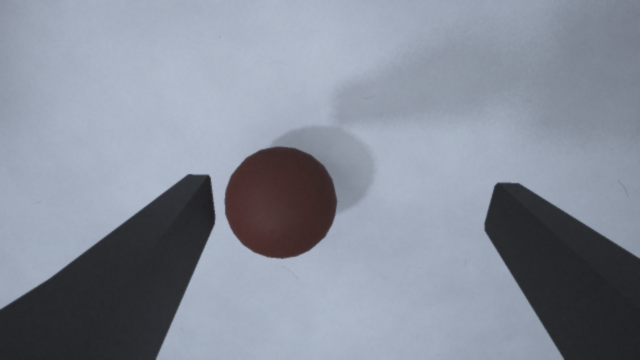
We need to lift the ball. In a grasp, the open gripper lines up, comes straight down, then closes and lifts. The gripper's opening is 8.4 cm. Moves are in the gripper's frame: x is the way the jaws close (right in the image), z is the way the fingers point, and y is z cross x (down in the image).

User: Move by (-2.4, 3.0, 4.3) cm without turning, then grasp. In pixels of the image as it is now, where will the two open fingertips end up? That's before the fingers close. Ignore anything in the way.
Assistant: (192, 207) and (380, 212)

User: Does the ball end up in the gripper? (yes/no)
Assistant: yes
